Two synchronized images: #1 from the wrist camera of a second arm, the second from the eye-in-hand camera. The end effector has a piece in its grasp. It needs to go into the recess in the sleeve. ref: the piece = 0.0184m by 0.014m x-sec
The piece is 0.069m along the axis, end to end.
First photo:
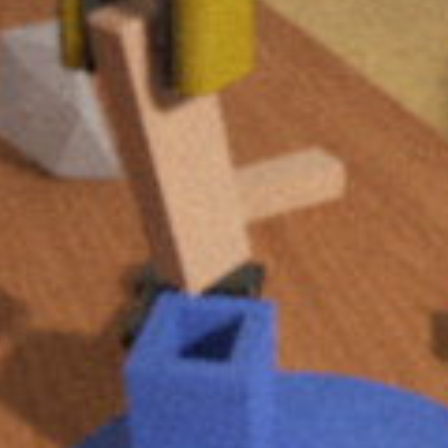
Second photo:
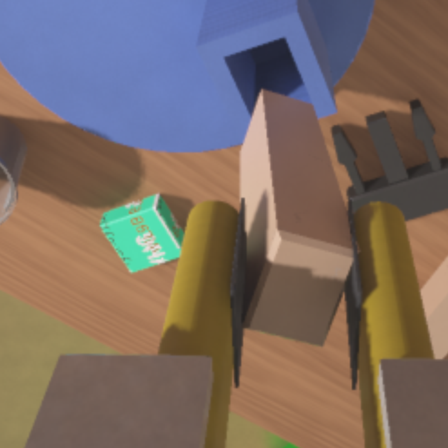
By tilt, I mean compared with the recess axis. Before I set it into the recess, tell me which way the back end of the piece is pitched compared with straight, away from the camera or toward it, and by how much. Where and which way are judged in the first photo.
Toward the camera by 8°
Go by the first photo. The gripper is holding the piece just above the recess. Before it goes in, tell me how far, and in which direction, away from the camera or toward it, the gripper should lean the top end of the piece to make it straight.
8 degrees, away from the camera
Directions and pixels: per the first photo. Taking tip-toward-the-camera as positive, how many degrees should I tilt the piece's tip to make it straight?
8 degrees
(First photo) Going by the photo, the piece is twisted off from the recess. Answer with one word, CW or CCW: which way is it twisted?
CW
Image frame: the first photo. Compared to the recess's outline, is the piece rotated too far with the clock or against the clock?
with
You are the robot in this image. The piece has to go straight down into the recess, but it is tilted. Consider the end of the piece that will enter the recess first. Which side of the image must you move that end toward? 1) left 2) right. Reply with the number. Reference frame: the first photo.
1
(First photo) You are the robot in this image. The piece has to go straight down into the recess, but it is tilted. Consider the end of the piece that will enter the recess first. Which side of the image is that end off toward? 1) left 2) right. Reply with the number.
2
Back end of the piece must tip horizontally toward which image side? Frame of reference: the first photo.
Right
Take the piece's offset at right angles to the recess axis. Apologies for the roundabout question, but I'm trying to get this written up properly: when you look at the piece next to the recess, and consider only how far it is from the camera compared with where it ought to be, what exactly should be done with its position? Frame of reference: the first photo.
Move it closer to the camera
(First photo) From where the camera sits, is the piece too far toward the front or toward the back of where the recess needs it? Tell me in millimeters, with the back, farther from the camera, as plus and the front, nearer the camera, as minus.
+5.7 mm
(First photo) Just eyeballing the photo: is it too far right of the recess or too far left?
It's too far right.
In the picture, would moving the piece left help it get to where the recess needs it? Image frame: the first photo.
Yes
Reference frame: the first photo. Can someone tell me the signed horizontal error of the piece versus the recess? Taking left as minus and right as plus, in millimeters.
+1.5 mm
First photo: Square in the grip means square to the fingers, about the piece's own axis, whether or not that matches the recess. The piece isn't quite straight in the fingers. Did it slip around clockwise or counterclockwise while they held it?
It slipped around clockwise, 18 degrees.
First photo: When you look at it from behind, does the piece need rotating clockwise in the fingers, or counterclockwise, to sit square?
counterclockwise
